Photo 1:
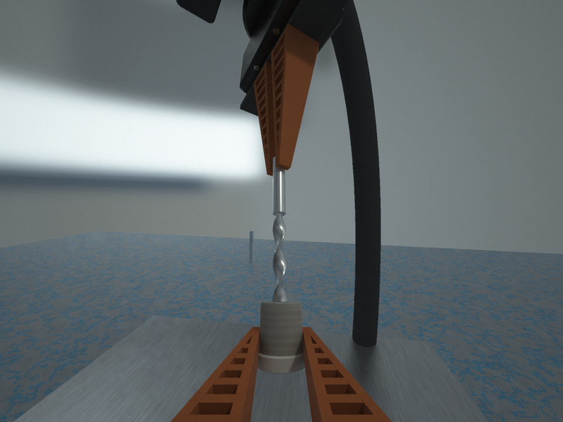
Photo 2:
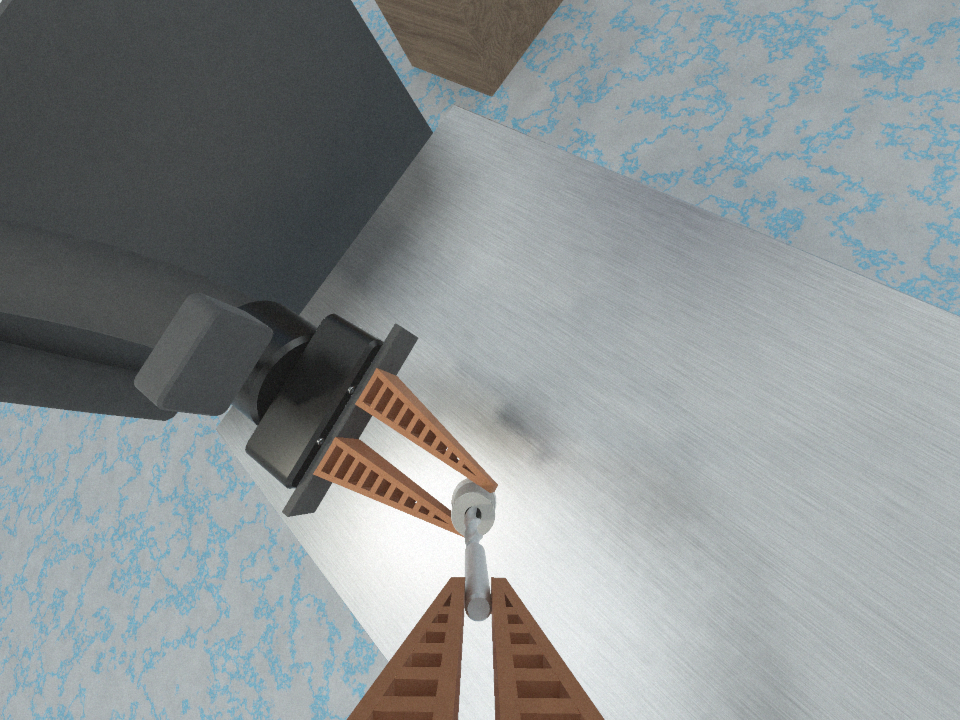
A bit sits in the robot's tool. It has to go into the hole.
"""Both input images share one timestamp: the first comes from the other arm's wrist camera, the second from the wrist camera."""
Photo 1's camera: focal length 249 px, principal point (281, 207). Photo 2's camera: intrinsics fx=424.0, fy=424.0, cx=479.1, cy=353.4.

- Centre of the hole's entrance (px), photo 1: (281, 301)
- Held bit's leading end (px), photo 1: (279, 301)
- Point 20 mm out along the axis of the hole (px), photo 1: (281, 263)
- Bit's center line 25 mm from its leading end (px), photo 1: (279, 254)
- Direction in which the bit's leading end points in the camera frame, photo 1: [0.01, 0.93, -0.37]
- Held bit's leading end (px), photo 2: (472, 512)
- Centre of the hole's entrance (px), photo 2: (473, 515)
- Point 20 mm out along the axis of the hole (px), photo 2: (472, 528)
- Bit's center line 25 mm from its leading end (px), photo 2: (473, 530)
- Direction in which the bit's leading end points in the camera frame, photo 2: [-0.04, 0.07, 1.00]
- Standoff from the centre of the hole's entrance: 0 mm
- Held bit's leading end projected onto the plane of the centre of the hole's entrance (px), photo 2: (472, 512)
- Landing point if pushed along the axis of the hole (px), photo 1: (279, 301)

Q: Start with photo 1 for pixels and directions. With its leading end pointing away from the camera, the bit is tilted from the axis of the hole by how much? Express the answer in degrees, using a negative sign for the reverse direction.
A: -2

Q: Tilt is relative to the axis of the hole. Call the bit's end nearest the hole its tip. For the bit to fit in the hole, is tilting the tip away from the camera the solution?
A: Yes

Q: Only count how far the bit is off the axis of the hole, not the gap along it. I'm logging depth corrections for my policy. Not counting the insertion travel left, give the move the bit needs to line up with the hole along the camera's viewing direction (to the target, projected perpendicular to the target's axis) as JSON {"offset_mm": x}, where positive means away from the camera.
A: {"offset_mm": 1}

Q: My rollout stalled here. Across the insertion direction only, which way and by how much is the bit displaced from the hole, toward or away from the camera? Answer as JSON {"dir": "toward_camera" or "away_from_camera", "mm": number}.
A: {"dir": "toward_camera", "mm": 1}

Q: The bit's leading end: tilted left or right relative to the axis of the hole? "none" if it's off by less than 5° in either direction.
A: none
